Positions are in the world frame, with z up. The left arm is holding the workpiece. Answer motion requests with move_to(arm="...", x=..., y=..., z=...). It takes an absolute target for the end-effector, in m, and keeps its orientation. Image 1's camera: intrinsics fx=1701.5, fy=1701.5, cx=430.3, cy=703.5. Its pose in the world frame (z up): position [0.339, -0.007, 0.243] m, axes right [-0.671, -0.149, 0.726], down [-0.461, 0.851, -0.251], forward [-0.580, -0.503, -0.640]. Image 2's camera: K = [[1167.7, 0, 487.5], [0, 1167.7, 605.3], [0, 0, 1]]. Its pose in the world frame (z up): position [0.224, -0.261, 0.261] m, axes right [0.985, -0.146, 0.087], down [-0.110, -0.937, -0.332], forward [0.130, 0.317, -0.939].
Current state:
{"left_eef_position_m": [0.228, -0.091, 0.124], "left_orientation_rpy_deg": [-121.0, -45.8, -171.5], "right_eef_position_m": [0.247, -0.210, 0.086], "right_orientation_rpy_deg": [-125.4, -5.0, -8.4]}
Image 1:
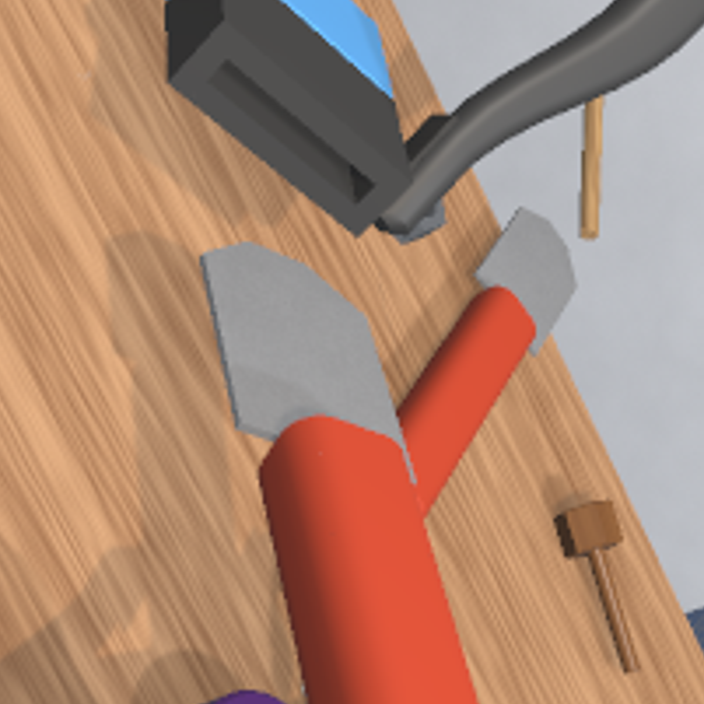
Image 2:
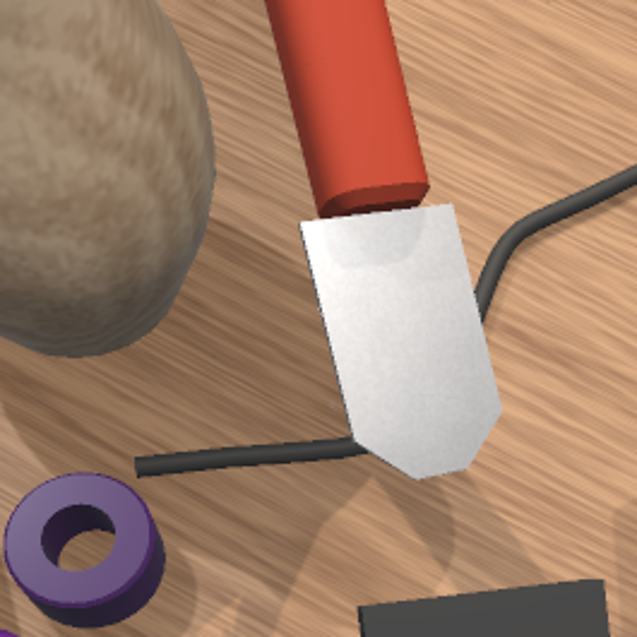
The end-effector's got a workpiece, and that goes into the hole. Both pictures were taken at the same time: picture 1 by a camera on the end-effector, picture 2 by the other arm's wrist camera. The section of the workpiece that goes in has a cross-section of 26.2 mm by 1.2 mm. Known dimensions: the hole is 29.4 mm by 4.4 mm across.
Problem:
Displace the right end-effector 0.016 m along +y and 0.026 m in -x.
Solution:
move_to(arm="right", x=0.221, y=-0.194, z=0.086)
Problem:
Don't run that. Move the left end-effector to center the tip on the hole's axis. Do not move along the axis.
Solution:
move_to(arm="left", x=0.231, y=-0.094, z=0.132)
